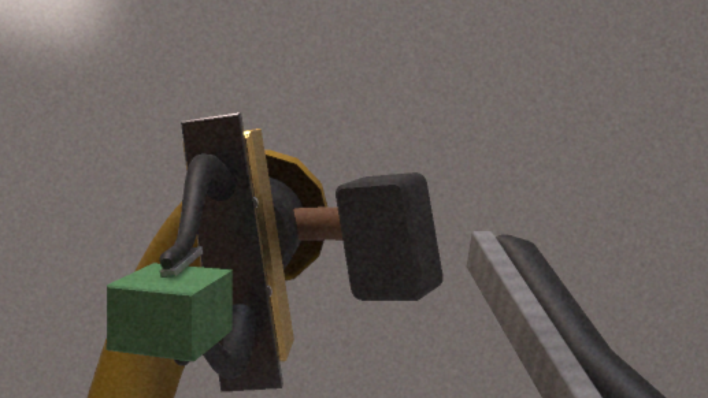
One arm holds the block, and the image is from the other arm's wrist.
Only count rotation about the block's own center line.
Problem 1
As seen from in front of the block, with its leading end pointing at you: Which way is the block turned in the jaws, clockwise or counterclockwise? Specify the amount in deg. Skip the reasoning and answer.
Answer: 9° clockwise
